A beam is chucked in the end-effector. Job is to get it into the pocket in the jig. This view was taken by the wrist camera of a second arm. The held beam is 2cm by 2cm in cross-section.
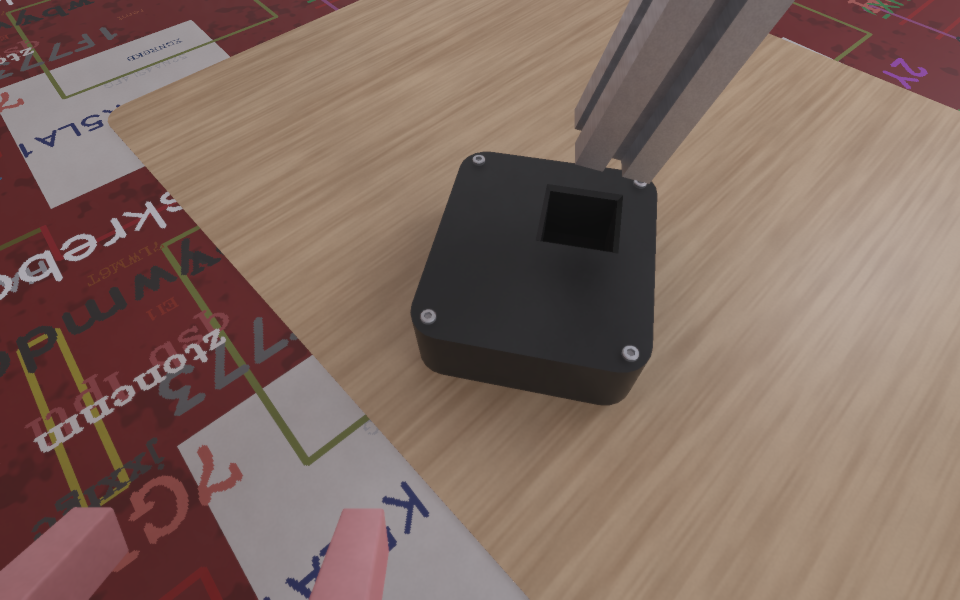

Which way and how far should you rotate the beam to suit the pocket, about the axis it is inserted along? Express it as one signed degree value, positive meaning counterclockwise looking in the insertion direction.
-8°
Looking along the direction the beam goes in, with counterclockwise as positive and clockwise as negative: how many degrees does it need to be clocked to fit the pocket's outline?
-8°
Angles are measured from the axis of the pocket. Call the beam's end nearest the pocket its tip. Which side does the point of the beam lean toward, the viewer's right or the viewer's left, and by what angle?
The viewer's left, 15°
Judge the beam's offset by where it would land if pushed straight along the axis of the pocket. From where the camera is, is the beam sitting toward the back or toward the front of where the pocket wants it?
back
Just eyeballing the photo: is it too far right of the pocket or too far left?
It's too far right.
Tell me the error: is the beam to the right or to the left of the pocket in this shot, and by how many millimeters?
To the right, 3.4 millimeters
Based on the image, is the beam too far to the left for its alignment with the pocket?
No
